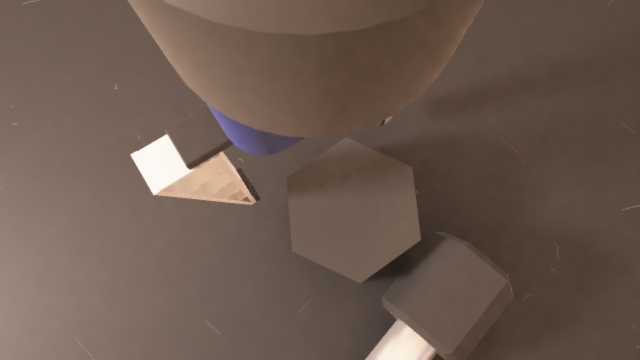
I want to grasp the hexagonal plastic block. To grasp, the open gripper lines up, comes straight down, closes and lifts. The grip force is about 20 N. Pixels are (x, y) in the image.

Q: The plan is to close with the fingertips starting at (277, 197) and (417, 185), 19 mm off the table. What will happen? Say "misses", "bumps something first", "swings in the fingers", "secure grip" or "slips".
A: secure grip
